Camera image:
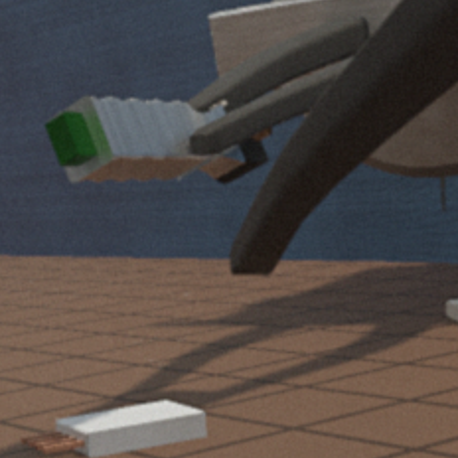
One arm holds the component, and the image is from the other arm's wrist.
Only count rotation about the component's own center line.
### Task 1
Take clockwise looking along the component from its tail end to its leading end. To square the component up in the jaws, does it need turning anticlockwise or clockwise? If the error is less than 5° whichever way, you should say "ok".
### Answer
anticlockwise

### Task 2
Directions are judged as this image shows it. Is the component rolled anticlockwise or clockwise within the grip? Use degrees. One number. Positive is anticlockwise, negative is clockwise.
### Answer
22

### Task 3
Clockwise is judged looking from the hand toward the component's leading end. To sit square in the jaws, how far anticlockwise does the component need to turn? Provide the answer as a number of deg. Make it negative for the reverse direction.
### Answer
22

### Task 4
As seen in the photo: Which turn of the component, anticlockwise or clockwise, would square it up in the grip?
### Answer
clockwise

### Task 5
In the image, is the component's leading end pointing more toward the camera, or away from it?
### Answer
toward
